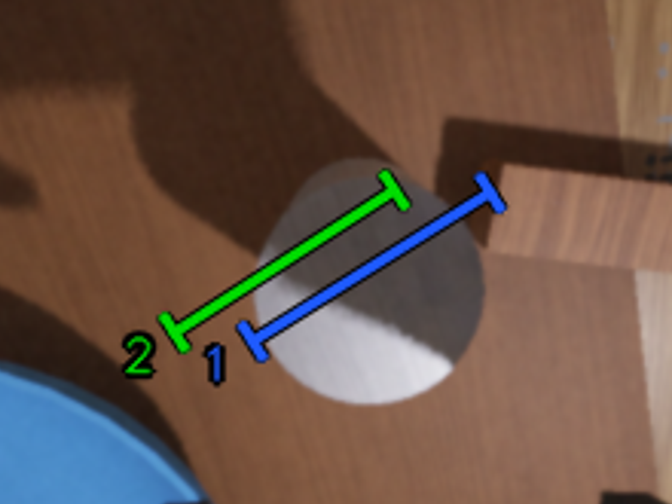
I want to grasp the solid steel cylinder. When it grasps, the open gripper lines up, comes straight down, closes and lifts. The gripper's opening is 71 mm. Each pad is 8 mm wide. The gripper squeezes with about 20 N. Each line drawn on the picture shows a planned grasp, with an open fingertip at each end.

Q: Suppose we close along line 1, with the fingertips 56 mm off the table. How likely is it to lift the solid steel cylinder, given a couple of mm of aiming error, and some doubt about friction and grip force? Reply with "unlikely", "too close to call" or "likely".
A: likely
